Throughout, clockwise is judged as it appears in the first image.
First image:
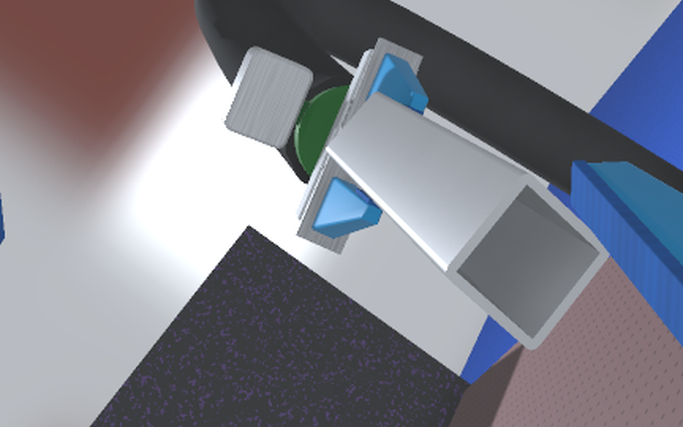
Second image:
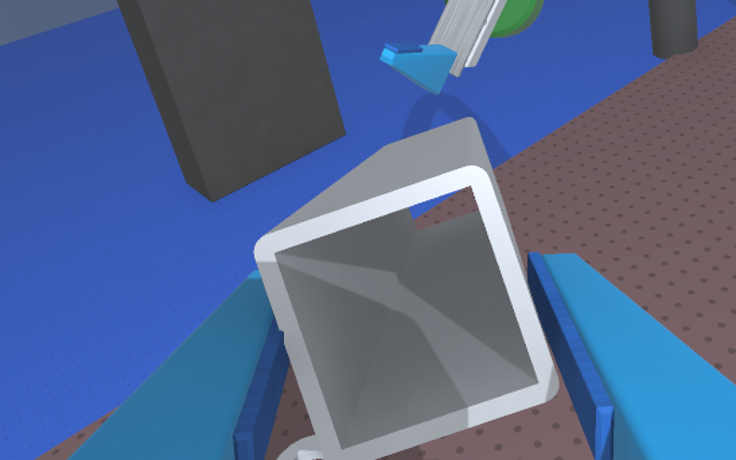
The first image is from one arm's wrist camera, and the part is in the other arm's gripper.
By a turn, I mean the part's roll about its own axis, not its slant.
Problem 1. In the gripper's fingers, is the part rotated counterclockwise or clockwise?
Clockwise
